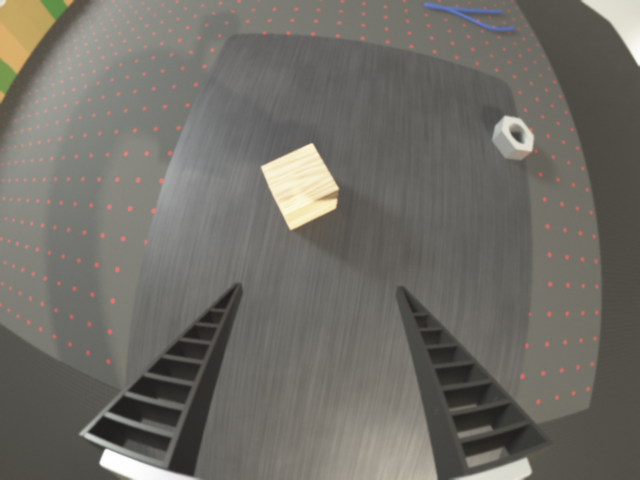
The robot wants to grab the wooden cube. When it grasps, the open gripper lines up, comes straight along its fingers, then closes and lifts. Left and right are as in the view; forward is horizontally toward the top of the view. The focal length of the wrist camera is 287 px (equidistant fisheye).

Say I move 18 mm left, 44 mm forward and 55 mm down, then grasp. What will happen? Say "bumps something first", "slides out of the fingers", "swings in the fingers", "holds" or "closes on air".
closes on air
